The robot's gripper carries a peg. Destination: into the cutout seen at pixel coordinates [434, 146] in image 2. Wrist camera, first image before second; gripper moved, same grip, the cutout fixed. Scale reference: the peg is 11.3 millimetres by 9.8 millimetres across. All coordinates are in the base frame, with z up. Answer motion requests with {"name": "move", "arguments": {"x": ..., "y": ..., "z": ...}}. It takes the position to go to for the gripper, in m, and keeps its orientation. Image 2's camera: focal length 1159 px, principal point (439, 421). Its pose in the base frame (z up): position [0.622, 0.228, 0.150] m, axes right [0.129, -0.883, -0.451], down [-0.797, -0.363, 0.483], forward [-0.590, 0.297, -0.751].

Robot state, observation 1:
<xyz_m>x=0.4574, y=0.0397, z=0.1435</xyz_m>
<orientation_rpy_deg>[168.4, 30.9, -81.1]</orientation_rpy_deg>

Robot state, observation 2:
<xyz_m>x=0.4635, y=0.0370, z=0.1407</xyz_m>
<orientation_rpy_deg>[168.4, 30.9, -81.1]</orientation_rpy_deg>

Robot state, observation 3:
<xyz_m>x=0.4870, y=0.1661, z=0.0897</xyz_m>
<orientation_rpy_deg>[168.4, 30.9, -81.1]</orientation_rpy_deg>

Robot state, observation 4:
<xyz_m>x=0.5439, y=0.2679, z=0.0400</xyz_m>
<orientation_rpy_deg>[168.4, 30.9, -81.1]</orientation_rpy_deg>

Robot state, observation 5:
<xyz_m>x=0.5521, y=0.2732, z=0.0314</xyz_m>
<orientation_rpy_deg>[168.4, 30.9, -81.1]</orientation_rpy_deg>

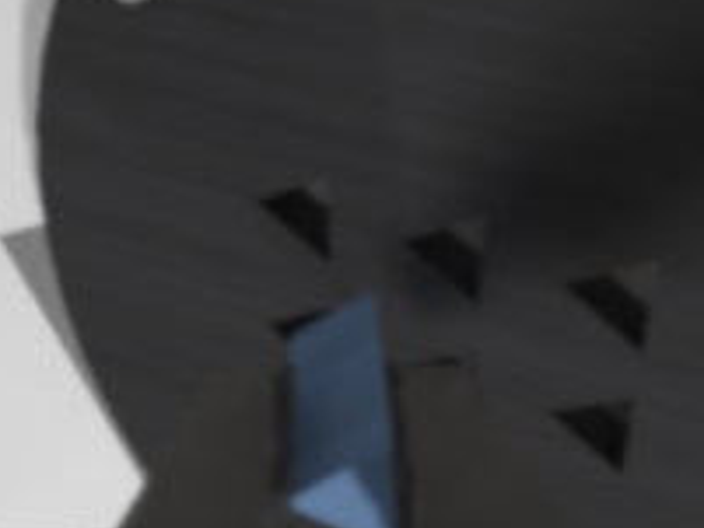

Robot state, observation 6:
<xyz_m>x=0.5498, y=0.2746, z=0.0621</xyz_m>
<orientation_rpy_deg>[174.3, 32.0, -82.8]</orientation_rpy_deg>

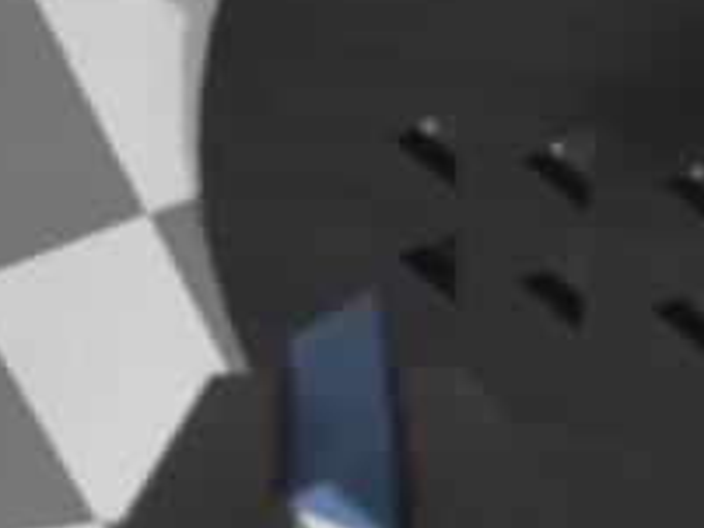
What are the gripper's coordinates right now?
x=0.5498, y=0.2746, z=0.0621
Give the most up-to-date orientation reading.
[174.3, 32.0, -82.8]
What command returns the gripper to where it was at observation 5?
{"name": "move", "arguments": {"x": 0.5521, "y": 0.2732, "z": 0.0314}}
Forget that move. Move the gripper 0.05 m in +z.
{"name": "move", "arguments": {"x": 0.5498, "y": 0.2746, "z": 0.1121}}
